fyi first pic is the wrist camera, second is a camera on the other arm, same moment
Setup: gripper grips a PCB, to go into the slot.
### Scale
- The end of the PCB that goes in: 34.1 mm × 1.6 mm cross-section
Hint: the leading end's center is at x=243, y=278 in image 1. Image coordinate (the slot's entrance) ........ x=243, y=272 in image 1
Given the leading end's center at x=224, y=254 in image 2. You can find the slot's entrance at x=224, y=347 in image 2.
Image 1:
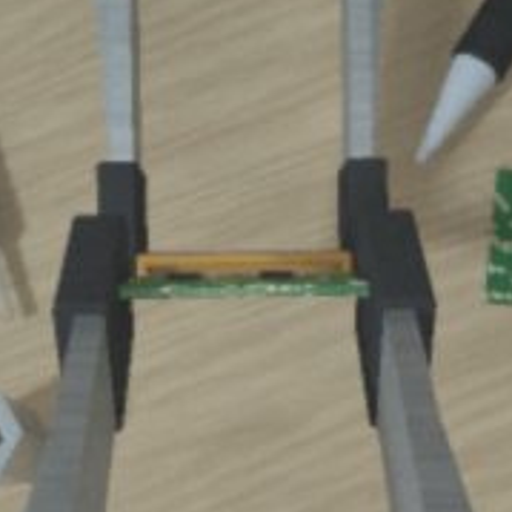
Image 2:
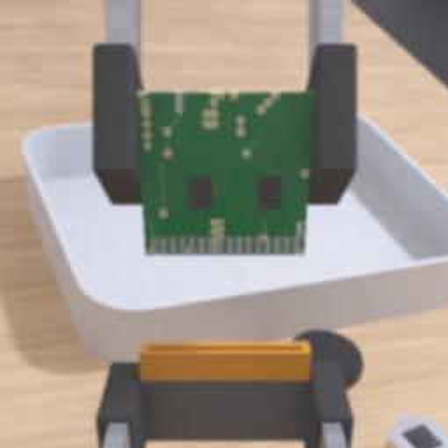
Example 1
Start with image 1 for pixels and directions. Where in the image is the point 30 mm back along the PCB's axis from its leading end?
x=244, y=290

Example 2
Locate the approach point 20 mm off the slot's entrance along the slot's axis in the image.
x=243, y=278

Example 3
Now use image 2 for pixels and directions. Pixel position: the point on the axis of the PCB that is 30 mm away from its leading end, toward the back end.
x=224, y=101

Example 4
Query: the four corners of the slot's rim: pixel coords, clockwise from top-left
x=149, y=344, x=300, y=344, x=301, y=349, x=148, y=349

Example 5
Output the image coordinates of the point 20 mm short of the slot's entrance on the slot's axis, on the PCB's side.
x=224, y=261

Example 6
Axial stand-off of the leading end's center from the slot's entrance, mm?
21.6 mm

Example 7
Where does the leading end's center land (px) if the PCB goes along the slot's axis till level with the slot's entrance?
x=224, y=347

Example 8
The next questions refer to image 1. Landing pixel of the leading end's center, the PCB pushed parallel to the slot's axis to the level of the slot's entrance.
x=243, y=272

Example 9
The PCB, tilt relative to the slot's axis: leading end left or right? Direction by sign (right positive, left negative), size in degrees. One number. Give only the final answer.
0

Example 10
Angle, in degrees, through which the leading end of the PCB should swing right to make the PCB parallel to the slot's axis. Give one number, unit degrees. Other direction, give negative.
0
